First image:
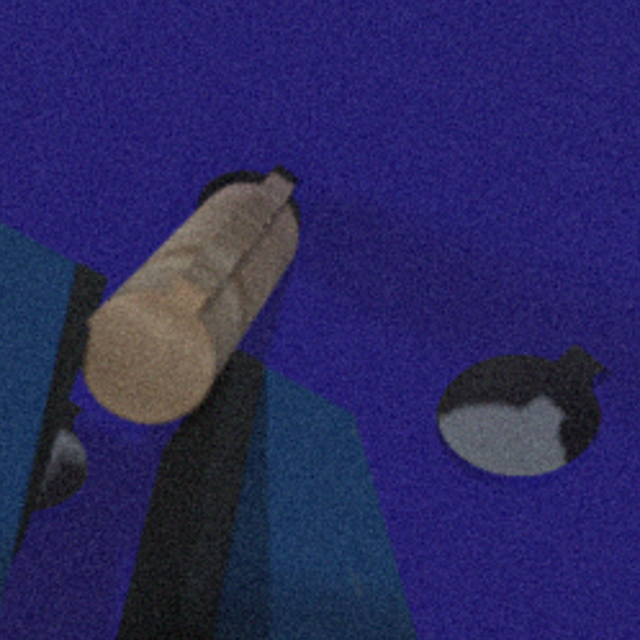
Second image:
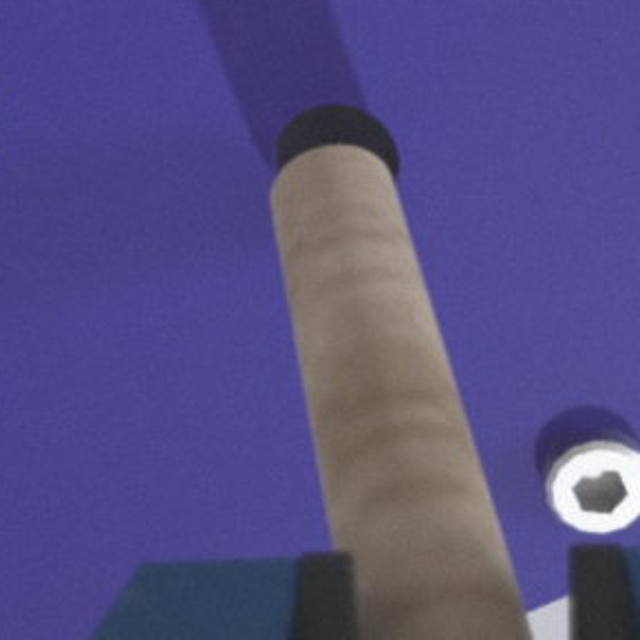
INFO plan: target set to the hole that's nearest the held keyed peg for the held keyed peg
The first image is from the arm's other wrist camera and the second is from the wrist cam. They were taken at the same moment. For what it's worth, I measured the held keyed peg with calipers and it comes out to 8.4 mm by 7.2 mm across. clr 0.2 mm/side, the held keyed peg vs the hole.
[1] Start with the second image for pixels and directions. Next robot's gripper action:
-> Tilt the held keyed peg's tail end 15° left and 14° to the near side, pivoting on its tip. Turn it 9° clockwise, as seen from its tail end. Move the held keyed peg 1 mm to the near side. Then guide it straight in.
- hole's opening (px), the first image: (248, 216)
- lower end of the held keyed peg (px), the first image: (248, 232)
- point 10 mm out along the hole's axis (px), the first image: (230, 290)
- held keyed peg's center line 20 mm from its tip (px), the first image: (203, 289)
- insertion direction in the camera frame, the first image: [0.00, -0.59, 0.81]
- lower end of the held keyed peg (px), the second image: (331, 193)
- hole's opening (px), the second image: (335, 164)
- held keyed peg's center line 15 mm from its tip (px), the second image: (377, 379)
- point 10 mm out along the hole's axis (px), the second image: (323, 229)
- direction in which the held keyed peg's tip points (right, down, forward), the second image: [-0.21, -0.56, 0.80]
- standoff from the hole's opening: 3 mm
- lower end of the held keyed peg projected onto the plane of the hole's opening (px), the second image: (335, 174)
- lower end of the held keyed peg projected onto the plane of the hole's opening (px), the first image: (253, 210)
